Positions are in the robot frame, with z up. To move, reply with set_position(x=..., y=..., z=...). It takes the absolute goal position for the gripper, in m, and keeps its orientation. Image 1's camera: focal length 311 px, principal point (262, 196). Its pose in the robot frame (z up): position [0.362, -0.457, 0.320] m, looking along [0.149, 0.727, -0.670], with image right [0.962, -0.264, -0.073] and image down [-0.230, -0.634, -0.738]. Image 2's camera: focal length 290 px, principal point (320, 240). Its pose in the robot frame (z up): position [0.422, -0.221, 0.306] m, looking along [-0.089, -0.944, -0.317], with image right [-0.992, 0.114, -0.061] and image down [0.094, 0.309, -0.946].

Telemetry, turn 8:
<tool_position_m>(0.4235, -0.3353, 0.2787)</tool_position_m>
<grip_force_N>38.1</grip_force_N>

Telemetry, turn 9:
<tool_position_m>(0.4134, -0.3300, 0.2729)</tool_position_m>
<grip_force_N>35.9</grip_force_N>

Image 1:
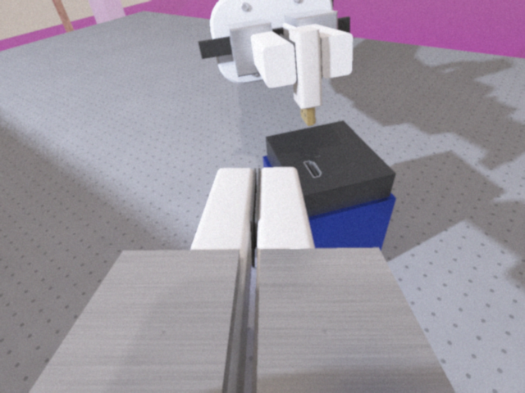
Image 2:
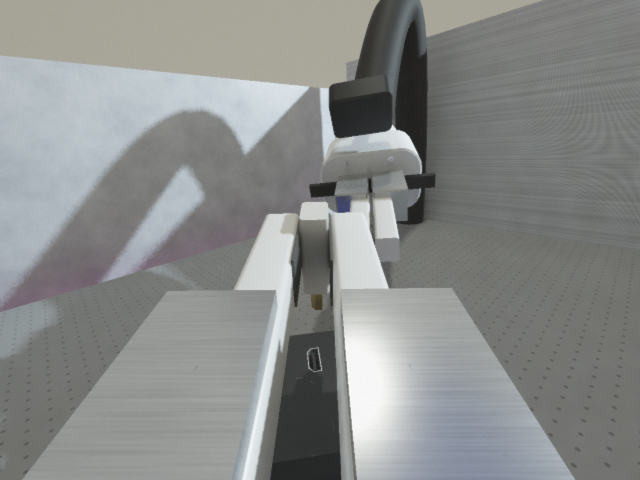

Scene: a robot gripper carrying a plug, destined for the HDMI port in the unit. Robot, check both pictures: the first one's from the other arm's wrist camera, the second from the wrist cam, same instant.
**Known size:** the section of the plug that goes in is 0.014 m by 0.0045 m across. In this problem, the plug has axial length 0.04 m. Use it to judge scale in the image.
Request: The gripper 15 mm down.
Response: set_position(x=0.4134, y=-0.3300, z=0.2579)
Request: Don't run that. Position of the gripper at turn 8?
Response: (0.4235, -0.3353, 0.2787)
